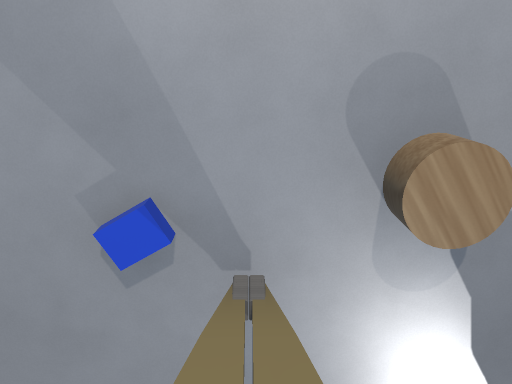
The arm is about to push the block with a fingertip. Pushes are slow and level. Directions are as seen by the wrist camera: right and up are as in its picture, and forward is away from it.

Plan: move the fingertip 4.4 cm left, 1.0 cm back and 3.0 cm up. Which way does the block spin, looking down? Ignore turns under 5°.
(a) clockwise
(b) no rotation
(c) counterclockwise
c

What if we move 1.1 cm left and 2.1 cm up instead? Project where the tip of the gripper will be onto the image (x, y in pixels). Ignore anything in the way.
(226, 240)

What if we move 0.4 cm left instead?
(240, 284)
